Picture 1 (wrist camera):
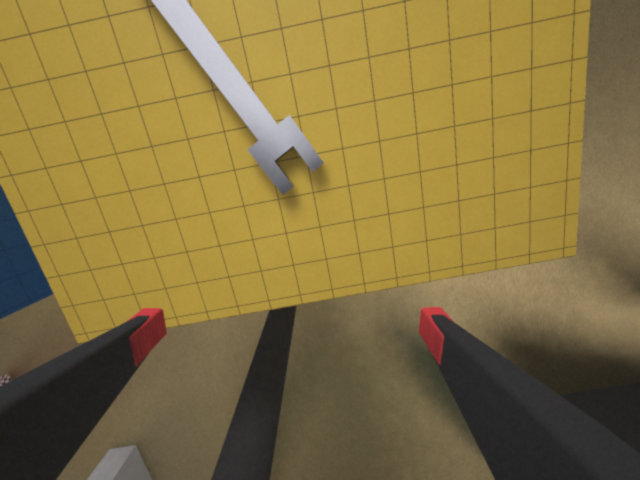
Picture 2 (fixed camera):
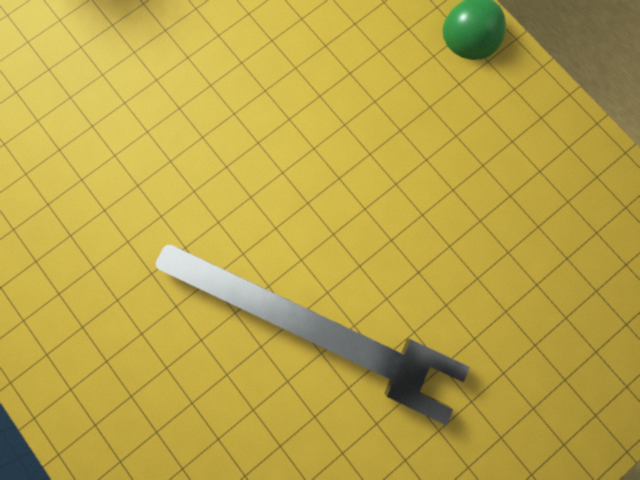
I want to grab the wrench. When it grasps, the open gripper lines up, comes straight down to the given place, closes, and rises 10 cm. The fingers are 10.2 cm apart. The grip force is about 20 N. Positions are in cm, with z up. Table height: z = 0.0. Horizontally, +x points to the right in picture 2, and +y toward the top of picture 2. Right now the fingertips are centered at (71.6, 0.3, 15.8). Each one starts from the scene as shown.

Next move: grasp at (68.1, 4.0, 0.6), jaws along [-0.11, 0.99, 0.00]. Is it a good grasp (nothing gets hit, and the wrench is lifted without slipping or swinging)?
No

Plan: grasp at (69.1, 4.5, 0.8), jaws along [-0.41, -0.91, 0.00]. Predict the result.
It swings in the fingers, since they grip too far from its center of mass.

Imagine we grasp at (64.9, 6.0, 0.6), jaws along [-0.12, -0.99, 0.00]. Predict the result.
It swings in the fingers, since they grip too far from its center of mass.

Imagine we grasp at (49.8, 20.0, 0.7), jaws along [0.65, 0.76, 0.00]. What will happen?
A finger hits the wrench on the way in.

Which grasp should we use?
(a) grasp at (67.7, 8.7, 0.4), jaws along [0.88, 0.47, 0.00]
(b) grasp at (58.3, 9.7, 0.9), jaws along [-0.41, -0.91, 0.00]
(b)
